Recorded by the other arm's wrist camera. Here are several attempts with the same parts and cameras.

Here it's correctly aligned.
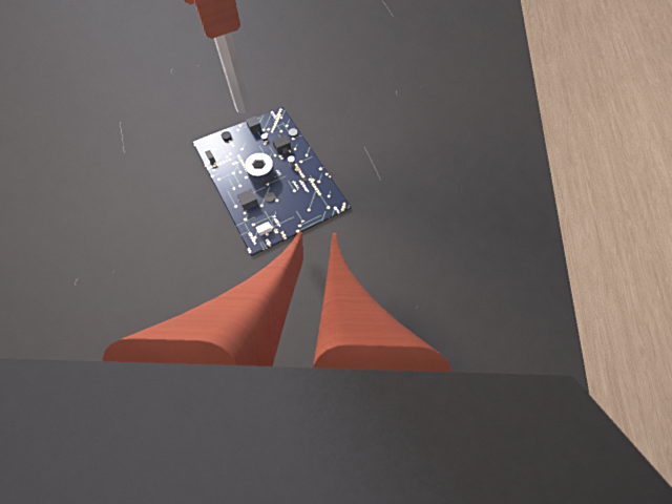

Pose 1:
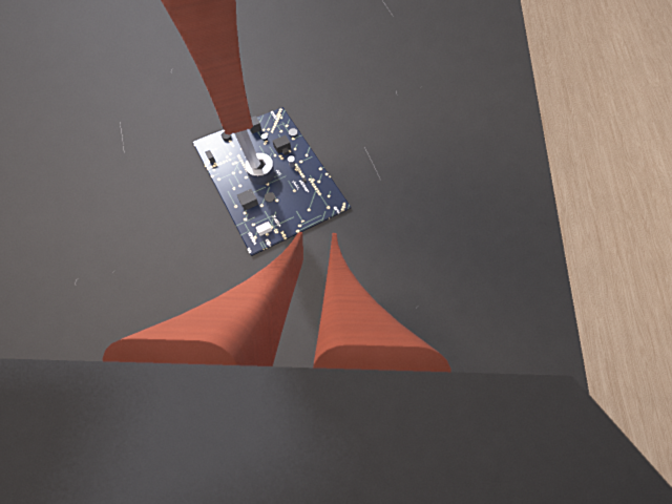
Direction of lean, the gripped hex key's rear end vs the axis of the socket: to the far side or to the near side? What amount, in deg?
8° to the near side
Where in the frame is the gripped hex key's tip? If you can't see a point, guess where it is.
[254, 163]
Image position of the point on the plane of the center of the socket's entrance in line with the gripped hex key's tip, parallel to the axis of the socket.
[254, 164]

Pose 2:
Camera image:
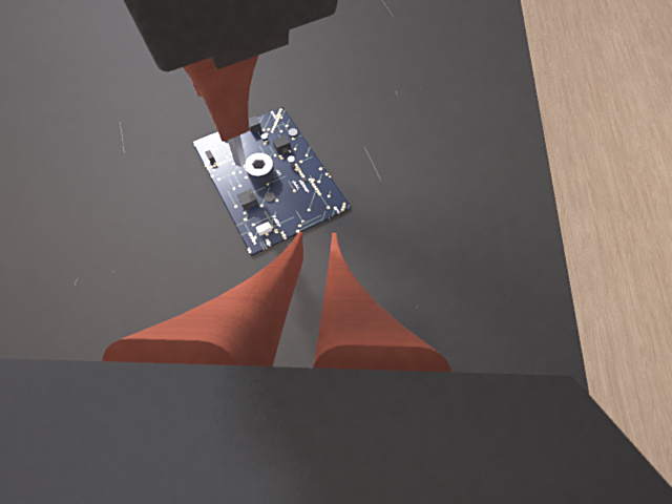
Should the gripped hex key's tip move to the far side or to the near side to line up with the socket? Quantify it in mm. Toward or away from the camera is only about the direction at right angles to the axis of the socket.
2.5 mm to the far side
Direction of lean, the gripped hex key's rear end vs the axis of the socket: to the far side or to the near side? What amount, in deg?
18° to the near side
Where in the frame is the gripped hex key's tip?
[240, 161]
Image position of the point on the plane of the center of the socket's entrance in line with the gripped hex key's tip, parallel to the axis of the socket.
[243, 171]
